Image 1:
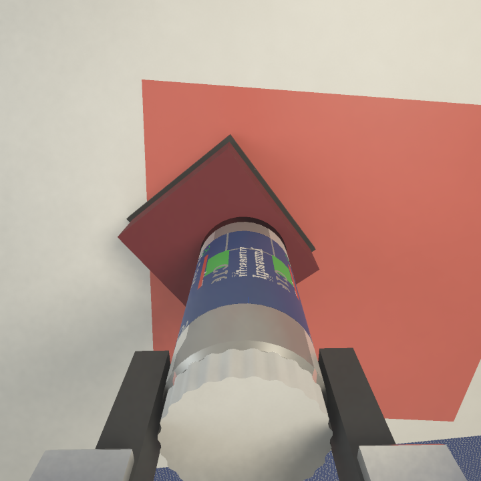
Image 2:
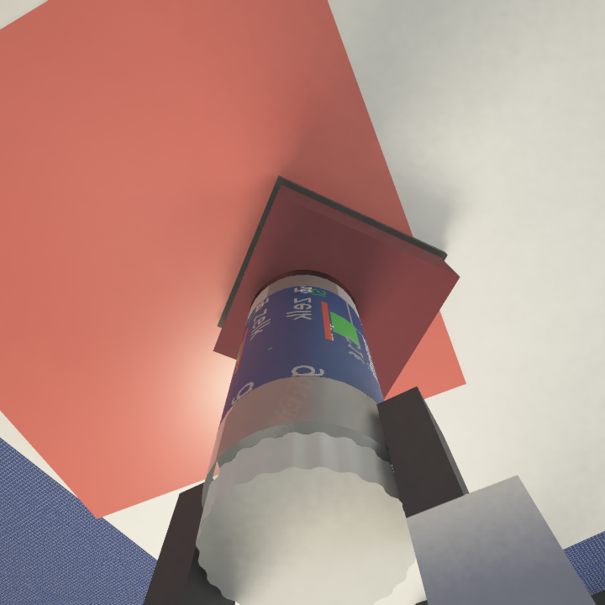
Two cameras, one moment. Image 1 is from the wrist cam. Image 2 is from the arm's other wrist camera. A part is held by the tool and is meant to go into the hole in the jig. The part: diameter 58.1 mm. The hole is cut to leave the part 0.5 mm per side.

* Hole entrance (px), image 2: (303,322)
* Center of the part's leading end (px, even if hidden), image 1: (243,262)
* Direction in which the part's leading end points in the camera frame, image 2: [-0.01, -0.40, 0.92]
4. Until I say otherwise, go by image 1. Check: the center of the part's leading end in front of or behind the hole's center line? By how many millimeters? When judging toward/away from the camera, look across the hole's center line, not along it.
0 mm
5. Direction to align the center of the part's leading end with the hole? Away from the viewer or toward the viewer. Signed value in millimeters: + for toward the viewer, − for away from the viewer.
0
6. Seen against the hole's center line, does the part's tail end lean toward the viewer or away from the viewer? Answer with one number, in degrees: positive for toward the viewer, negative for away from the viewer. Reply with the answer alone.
0
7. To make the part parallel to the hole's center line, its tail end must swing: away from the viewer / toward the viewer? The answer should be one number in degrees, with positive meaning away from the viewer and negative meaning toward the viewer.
0
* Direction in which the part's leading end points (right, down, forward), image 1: [0.00, -0.40, 0.92]
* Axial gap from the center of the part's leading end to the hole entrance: 6 mm
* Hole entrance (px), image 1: (243,258)
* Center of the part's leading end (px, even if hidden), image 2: (303,326)
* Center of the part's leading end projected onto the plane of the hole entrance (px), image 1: (243,258)
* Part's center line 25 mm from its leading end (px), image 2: (303,349)
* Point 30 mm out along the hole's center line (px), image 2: (304,349)
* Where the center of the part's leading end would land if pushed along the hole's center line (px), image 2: (303,321)
